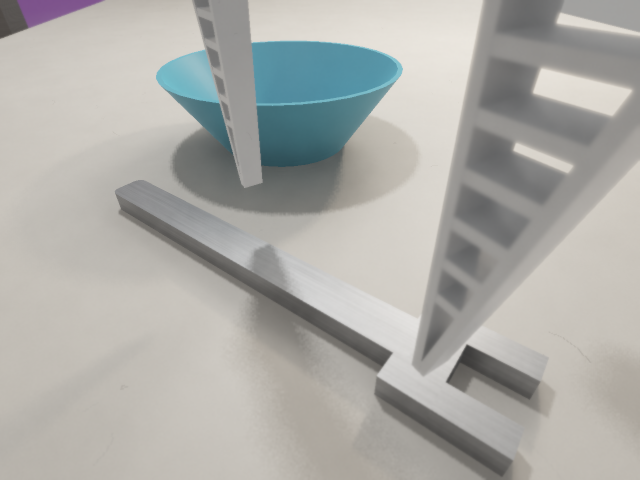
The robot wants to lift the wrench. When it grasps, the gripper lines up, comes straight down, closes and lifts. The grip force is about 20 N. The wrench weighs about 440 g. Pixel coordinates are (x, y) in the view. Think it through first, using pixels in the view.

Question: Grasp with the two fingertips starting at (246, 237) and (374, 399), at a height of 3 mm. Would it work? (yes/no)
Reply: Way in: a finger hits the wrench at (385, 379).
Answer: no
